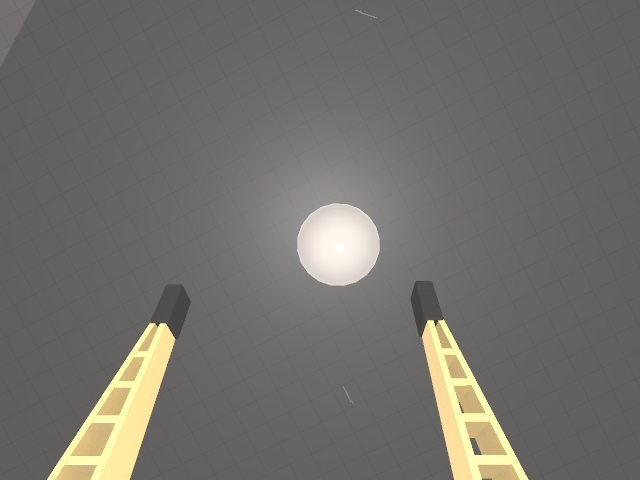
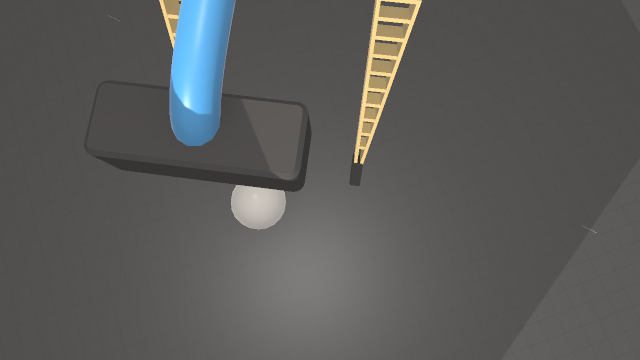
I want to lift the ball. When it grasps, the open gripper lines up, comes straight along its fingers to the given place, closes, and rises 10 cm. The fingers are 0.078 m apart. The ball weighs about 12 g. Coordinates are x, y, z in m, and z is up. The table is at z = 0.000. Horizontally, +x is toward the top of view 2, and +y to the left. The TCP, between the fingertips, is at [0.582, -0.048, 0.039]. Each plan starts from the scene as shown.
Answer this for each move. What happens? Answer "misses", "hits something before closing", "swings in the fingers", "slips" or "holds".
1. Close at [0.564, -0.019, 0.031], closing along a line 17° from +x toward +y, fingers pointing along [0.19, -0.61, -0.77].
misses
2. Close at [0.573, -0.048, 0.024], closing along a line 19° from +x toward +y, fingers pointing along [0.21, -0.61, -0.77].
slips
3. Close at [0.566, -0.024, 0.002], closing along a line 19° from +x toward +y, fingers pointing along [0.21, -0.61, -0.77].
hits something before closing
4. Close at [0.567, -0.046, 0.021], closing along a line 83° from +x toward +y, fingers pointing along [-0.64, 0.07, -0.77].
holds
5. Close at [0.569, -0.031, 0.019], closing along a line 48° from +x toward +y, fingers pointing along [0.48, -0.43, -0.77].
holds
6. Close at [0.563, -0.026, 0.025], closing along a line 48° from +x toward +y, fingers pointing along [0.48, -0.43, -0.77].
slips
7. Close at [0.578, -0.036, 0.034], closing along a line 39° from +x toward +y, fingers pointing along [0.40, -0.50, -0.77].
slips
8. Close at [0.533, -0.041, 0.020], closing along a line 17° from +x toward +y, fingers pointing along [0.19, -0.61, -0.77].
hits something before closing
